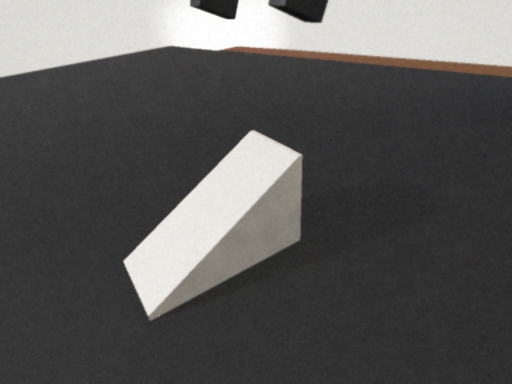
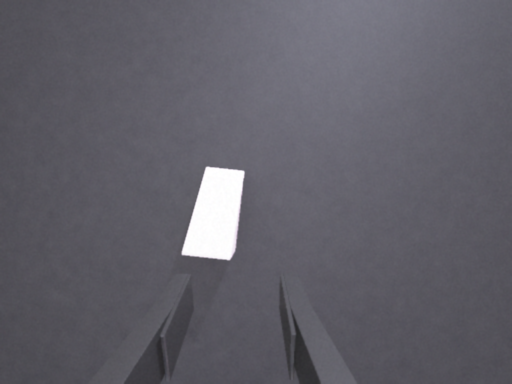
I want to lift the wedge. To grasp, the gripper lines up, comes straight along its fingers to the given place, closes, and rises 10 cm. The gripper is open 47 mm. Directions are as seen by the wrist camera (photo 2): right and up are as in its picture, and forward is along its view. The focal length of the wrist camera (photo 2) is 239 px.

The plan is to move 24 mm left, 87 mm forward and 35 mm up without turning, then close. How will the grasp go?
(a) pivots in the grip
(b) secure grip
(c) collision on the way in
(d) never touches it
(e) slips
b

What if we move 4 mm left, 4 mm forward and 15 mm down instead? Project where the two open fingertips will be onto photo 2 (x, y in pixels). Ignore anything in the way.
[187, 316] and [271, 315]

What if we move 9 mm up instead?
[192, 274] and [279, 273]
